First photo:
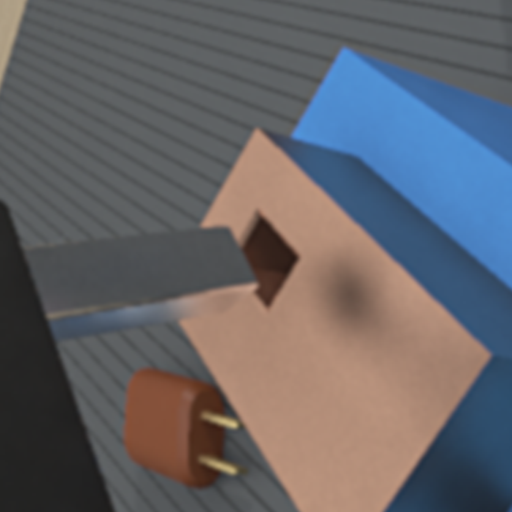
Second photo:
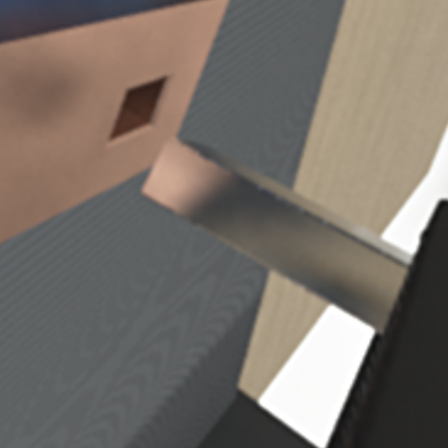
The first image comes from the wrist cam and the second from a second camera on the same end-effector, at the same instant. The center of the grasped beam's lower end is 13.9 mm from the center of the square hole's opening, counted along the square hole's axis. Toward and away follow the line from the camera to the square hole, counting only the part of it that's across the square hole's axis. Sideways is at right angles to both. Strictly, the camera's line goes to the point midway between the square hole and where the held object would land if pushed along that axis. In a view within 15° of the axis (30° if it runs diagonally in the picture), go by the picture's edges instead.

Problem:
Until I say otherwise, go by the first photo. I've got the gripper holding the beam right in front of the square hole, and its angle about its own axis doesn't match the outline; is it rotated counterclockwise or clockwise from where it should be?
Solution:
It's rotated 23° clockwise from where it should be.
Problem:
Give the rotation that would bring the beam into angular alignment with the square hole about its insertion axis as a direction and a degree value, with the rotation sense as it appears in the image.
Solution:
anticlockwise 23 deg
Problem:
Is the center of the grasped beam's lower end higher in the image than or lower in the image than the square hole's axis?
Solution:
Lower
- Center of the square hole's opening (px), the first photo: [261, 260]
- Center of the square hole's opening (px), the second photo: [141, 109]
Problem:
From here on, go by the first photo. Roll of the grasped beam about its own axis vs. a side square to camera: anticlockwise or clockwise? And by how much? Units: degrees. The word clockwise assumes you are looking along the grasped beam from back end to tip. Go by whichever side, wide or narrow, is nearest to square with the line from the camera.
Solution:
Anticlockwise, 20 degrees
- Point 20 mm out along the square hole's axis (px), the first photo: [170, 242]
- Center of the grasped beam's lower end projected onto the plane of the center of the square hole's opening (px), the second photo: [112, 127]
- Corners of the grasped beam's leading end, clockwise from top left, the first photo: [193, 253], [227, 223], [259, 285], [222, 314]
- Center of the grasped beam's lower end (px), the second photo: [174, 168]
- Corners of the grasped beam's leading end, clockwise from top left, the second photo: [168, 136], [205, 143], [178, 197], [140, 194]
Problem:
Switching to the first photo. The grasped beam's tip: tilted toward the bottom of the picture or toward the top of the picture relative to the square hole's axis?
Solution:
Up
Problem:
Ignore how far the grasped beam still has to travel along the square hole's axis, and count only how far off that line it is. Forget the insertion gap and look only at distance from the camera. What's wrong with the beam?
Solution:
Too close to the camera.
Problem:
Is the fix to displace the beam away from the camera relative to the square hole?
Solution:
Yes
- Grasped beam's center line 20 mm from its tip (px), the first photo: [123, 283]
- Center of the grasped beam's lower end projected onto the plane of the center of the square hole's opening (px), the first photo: [288, 280]
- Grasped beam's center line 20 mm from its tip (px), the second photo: [264, 218]
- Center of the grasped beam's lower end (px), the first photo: [224, 268]
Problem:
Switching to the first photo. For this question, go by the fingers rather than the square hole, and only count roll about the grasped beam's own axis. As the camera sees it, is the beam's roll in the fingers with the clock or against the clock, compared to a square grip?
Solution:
with the clock
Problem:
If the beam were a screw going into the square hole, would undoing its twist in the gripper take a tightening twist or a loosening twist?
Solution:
It would take a loosening twist of 22 degrees.
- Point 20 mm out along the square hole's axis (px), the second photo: [227, 165]
